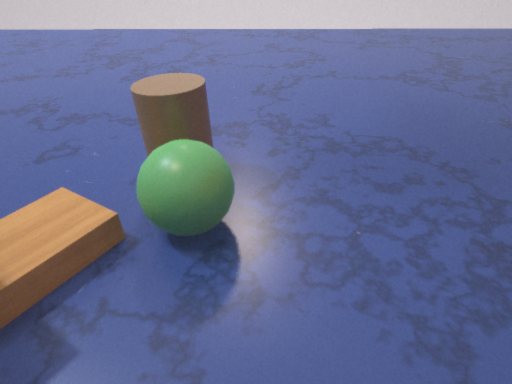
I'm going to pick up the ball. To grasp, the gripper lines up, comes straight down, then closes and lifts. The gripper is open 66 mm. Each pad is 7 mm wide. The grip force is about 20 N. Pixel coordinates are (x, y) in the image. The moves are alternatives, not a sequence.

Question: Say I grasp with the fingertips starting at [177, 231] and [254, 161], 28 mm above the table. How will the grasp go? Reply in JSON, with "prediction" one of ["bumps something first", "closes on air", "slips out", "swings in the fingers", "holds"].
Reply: {"prediction": "slips out"}

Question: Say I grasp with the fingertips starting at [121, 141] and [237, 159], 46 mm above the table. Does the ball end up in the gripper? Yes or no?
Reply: No

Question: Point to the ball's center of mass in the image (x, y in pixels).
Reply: [186, 187]

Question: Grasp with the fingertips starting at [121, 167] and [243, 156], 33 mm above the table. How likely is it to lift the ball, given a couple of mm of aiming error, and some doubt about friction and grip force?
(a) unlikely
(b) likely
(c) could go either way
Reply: c

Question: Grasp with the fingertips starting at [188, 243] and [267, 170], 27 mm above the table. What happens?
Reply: The fingers miss it, and close on air.

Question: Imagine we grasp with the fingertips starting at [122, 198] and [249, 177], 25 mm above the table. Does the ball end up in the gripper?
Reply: Yes.

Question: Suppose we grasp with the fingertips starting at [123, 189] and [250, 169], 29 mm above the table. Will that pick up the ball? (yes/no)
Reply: yes

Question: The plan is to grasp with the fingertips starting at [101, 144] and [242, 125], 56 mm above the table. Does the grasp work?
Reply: No

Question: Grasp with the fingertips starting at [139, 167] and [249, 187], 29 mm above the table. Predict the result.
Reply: It's held firmly, and lifts cleanly.
